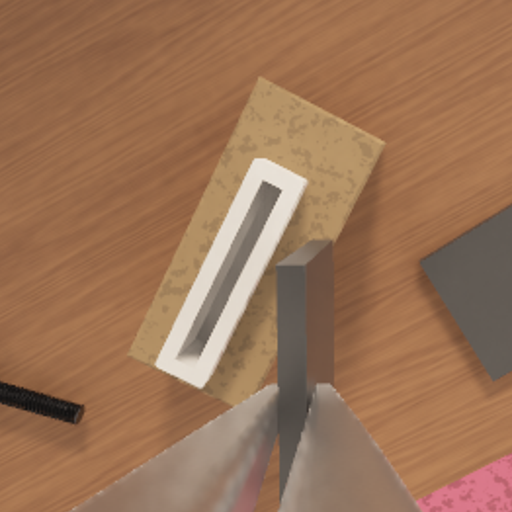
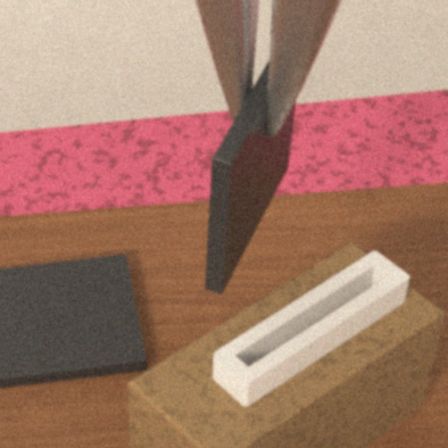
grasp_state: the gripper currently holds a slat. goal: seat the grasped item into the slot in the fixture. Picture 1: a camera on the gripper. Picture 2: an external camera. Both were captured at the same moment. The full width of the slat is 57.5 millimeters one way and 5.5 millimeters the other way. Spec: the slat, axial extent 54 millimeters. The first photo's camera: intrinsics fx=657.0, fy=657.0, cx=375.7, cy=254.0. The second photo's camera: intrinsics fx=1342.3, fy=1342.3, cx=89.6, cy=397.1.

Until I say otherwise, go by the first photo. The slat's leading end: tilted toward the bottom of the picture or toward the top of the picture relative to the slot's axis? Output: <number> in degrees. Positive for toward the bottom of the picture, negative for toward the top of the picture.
3

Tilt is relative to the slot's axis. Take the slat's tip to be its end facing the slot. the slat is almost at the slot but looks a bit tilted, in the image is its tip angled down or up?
its tip is angled down.

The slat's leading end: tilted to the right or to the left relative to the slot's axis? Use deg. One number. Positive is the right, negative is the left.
2

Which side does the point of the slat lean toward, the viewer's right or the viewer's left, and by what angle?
The viewer's right, 2°

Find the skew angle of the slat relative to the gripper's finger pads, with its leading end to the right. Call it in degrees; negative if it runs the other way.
2

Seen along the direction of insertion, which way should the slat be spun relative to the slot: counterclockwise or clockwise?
It should be spun clockwise.

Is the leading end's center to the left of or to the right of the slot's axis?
right

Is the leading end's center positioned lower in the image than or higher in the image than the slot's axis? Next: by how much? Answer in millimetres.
lower, 16.7 mm

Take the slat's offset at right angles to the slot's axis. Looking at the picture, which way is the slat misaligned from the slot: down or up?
Down
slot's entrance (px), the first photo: (227, 276)
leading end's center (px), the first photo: (324, 344)
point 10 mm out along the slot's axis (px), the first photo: (219, 283)
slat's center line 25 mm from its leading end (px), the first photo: (312, 371)
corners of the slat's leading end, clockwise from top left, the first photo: (312, 238), (333, 238), (334, 447), (315, 446)
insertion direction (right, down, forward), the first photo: [0.00, -0.16, 0.99]
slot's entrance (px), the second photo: (313, 314)
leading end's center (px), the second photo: (247, 227)
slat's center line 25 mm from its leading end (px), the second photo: (253, 168)
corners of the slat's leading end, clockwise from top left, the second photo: (272, 164), (288, 169), (221, 295), (204, 289)
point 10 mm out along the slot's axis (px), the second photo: (316, 291)
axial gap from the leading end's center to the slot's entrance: 11.3 mm
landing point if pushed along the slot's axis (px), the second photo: (246, 253)
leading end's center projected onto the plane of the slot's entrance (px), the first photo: (327, 333)
